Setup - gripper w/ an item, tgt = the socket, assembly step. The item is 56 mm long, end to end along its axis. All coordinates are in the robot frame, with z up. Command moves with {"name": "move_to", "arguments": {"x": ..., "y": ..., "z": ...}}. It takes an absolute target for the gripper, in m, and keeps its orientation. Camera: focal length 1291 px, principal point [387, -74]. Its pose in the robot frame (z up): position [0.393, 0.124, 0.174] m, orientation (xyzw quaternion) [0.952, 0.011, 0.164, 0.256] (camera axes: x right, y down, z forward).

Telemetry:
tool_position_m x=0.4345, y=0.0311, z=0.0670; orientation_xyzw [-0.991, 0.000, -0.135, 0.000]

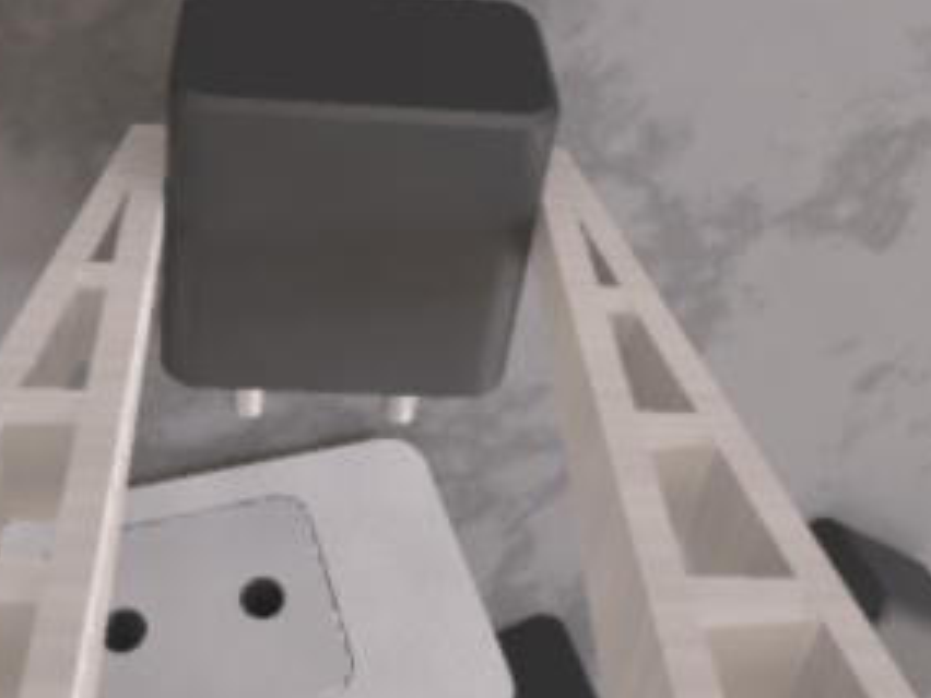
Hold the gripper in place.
{"name": "move_to", "arguments": {"x": 0.4345, "y": 0.0311, "z": 0.0670}}

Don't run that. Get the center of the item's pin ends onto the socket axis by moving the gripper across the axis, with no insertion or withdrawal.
{"name": "move_to", "arguments": {"x": 0.4194, "y": 0.0311, "z": 0.0673}}
